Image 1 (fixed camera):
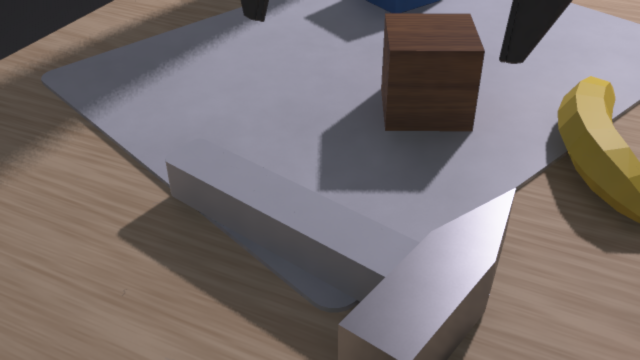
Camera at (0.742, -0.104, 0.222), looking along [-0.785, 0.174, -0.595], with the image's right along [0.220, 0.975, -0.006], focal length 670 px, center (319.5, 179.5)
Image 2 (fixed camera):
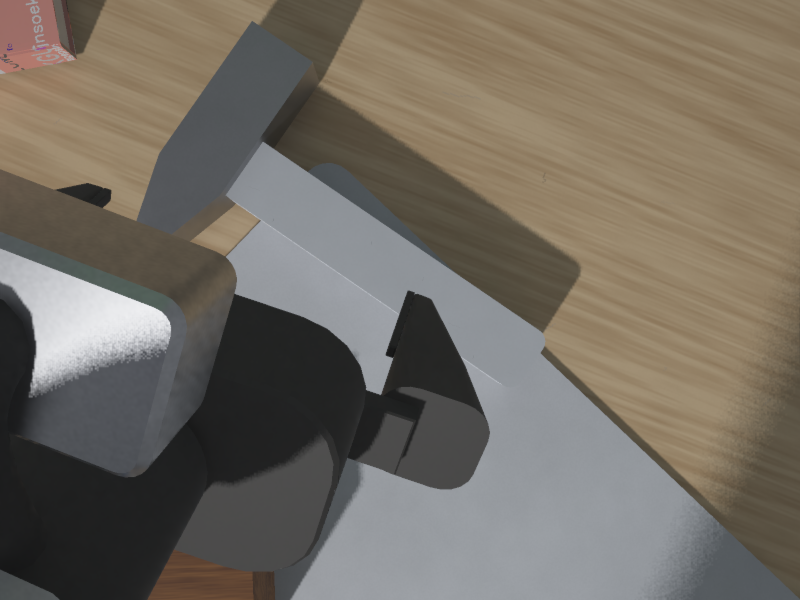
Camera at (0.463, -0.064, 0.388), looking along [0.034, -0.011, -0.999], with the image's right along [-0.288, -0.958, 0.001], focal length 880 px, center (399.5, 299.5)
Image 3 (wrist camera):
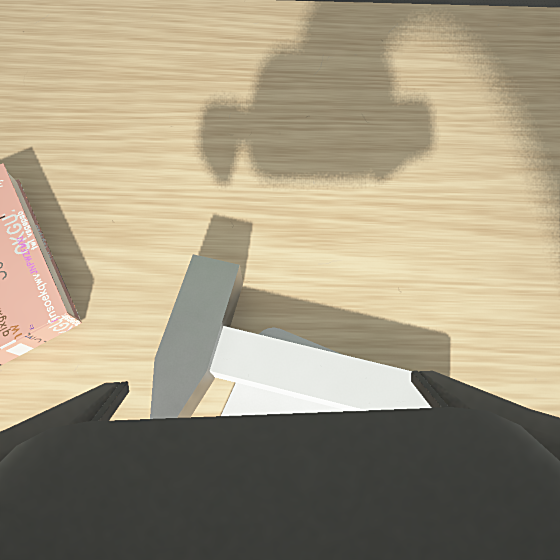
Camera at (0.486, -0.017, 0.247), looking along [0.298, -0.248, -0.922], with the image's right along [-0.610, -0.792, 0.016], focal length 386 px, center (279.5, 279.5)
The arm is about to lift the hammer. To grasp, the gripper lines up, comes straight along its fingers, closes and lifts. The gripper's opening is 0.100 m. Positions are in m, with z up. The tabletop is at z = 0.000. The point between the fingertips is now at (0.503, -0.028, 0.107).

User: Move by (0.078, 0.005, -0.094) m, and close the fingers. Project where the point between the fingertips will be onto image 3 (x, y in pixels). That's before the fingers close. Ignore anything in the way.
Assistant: (192, 308)

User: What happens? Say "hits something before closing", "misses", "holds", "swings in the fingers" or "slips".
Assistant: holds
